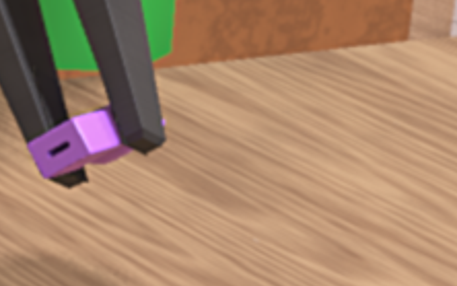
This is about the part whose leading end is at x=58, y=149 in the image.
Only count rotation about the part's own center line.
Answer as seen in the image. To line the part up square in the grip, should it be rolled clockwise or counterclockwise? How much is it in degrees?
4.0° clockwise

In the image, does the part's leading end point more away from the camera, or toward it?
toward

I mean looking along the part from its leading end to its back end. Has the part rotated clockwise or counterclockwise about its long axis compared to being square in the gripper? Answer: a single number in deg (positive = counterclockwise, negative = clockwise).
4.0

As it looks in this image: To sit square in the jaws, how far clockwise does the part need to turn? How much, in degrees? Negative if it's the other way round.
4.0
